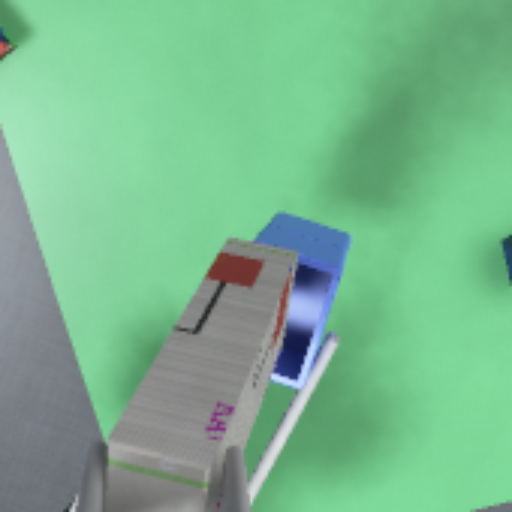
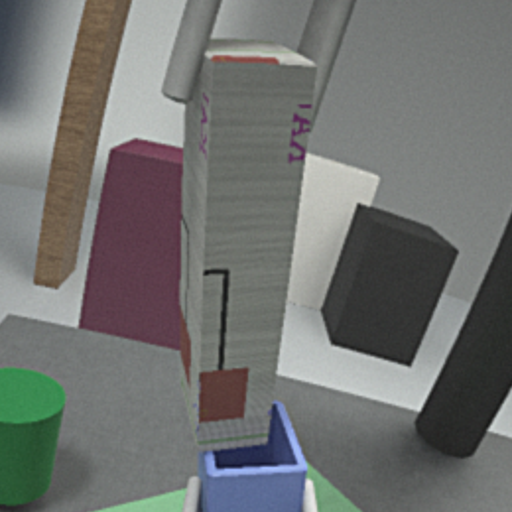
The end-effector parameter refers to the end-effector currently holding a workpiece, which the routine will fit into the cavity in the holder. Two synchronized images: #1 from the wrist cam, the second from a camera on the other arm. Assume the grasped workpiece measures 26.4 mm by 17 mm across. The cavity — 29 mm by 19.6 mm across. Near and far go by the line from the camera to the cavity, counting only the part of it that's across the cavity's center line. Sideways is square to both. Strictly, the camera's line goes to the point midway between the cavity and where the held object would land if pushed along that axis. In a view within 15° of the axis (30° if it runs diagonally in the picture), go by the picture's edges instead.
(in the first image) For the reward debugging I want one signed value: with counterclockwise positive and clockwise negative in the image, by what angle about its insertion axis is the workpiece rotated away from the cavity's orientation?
6.2°

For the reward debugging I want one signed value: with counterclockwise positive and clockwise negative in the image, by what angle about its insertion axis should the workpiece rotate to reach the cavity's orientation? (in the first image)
-6.2°

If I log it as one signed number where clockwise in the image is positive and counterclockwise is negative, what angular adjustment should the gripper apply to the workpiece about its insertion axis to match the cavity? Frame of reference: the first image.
6.2°

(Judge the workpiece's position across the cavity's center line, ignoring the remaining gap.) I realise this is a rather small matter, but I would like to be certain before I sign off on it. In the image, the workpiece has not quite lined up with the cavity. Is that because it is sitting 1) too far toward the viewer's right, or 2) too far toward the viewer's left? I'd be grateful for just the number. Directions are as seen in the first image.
2

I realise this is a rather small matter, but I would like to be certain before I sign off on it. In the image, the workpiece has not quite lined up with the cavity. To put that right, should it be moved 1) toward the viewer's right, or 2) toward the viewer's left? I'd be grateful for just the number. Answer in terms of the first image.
1

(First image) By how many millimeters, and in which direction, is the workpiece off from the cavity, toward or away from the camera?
3.6 mm toward the camera

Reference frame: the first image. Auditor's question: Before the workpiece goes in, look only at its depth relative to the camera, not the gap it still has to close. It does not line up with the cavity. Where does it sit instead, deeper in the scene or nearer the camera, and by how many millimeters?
Nearer the camera, 3.6 mm

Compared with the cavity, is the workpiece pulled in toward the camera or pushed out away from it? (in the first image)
Pulled in

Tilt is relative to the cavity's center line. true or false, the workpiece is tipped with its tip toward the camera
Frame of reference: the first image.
true

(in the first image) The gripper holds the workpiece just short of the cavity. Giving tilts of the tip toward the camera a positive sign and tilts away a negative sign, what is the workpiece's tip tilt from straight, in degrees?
+12.1°

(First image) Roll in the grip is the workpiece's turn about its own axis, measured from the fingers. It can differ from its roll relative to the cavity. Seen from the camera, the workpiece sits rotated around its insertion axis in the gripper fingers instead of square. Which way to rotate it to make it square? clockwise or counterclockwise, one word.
counterclockwise

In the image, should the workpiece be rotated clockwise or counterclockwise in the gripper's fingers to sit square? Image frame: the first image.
counterclockwise
